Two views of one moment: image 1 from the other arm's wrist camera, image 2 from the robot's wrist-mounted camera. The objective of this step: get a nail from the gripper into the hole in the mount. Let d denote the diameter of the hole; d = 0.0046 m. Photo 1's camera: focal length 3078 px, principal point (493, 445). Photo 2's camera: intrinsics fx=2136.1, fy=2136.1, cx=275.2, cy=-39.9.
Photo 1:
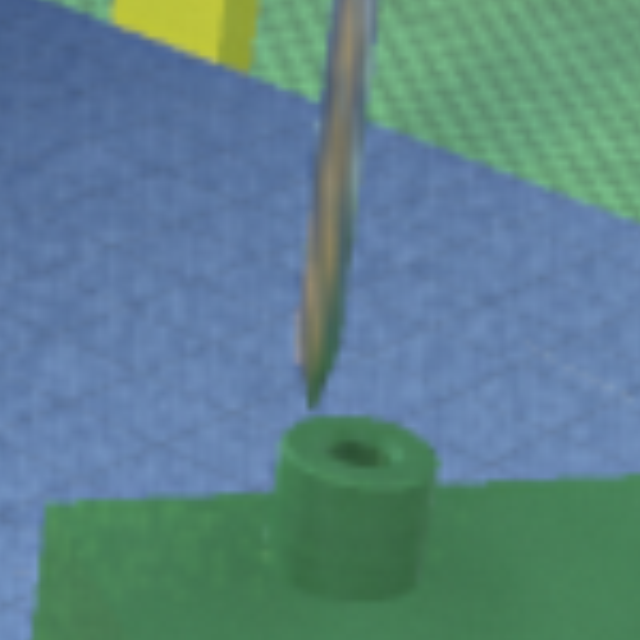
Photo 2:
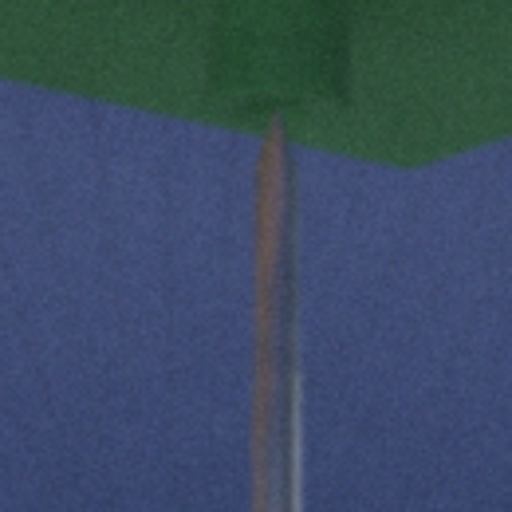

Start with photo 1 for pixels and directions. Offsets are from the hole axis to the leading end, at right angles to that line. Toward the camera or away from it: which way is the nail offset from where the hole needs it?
Away
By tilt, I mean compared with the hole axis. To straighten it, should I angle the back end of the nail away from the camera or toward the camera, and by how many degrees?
Toward the camera, 3 degrees
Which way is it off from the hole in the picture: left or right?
Left
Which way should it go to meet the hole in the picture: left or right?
Right
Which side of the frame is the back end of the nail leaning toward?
Left
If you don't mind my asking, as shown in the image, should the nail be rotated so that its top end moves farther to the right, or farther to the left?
Its top end should move 2° farther to the right.
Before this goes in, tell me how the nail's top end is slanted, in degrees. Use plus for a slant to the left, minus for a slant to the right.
+2°
